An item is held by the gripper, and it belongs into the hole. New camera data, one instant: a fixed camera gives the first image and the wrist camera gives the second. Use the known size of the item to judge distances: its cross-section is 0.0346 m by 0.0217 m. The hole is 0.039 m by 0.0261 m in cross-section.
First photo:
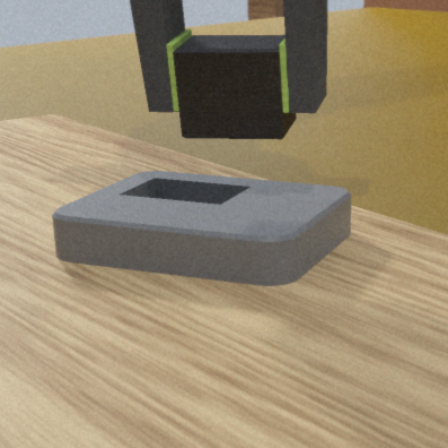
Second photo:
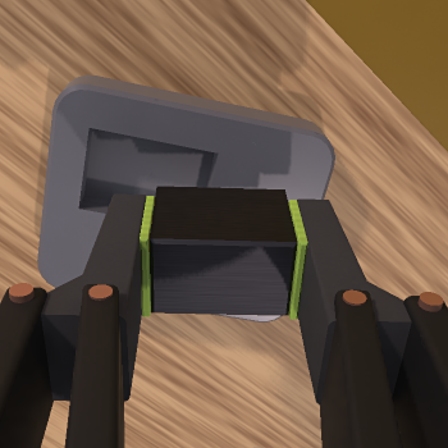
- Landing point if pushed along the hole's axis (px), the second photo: [216, 192]

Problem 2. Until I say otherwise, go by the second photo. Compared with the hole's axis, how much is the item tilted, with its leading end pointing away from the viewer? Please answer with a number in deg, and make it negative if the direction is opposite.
-6

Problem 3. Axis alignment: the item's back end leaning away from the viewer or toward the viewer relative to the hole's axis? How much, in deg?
Away, 6°
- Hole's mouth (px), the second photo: [147, 181]
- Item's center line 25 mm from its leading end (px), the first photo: [234, 55]
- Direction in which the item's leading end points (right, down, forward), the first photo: [0.04, 0.88, 0.47]
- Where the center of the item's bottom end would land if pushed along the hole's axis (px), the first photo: [242, 195]
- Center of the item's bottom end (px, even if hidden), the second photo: [219, 221]

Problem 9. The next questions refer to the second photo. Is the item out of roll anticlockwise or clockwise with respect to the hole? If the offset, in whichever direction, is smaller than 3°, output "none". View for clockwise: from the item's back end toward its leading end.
Anticlockwise
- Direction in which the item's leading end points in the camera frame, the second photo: [-0.02, -0.55, 0.84]
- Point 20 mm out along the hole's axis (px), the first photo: [183, 133]
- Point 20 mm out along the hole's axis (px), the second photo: [143, 205]

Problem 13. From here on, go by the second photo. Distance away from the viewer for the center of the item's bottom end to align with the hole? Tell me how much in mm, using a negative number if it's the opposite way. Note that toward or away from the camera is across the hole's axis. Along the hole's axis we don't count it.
-3

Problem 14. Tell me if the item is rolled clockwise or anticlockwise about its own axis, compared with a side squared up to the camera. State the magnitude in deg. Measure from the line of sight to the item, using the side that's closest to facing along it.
Clockwise, 4°
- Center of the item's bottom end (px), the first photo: [240, 129]
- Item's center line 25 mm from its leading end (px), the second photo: [221, 271]
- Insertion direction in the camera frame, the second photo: [-0.04, -0.45, 0.89]

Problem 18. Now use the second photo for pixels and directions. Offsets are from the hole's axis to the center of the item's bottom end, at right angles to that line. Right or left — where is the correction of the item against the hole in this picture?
Left

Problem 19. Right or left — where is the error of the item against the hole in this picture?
Right
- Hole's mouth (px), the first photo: [185, 190]
